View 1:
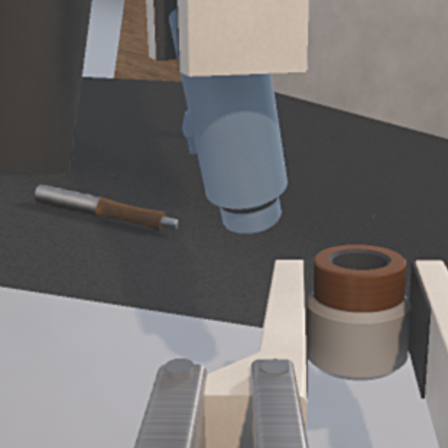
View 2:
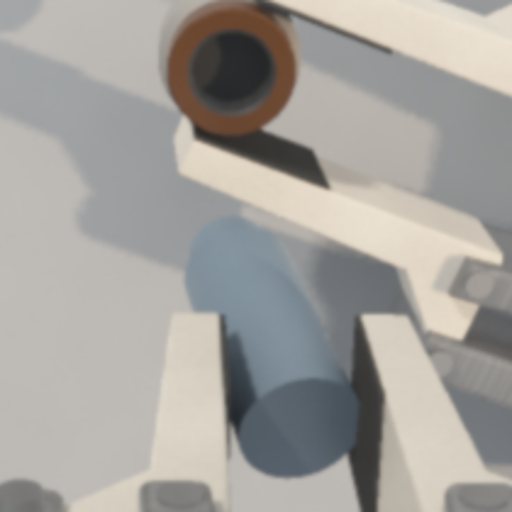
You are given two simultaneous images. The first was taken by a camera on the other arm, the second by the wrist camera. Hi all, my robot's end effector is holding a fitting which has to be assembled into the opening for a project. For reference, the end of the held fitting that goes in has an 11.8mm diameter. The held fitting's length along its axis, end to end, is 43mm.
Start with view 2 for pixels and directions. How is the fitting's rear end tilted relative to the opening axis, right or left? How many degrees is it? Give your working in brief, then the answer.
Tip at [227, 247]
30 mm back along its center line: [276, 368]
If it were straight, that would be at [234, 326]
The difference has a component of 36.5 px right
At about 7.62 px/mm, that's 36.5 / 7.62 = 4.8 mm
Its rear end leans asin(4.8 / 30) = 9° that way, so its tip points left
=> Right, 9°
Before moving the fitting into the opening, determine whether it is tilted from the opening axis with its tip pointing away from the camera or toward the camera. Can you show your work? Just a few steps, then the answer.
Tip at [227, 247]
30 mm back along its center line: [276, 368]
If it were straight, that would be at [234, 326]
The difference has a component of 50.0 px away from the camera
At about 6.97 px/mm, that's 50.0 / 6.97 = 7.2 mm
Its rear end leans asin(7.2 / 30) = 14° that way, so its tip points toward the camera
=> Toward
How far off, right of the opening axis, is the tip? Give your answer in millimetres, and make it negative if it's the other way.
-3.7
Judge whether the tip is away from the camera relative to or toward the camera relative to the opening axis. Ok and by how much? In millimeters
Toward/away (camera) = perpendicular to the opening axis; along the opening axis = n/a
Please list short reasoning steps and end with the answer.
View 2: tip at [227, 247], opening at [231, 73]
View 1: tip at [252, 218], opening at [359, 259]
Let g be the gap along the axis, d the offset away from view 2's camera, and s the offset to the right in view 2
s ≈ -3.7 mm
In view 2 it looks 25.7 mm out along the axis: 0.22 g + 0.97 d + 0.04 s = 25.7
In view 1 it looks 7.4 mm out along the axis: 0.94 g - 0.19 d - 0.28 s = 7.4
Solving: g = 11.6 mm, d = 24.0 mm
=> Away, 24.0 mm
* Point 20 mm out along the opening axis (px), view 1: [362, 168]
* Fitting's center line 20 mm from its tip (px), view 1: [236, 128]
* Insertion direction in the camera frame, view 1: [-0.01, 0.95, 0.30]
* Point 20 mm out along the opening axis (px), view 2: [236, 105]
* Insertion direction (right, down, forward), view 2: [-0.01, -0.34, 0.94]
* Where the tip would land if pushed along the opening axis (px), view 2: [225, 223]
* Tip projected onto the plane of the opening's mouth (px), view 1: [252, 272]
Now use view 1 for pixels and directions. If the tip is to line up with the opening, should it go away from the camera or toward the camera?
Away
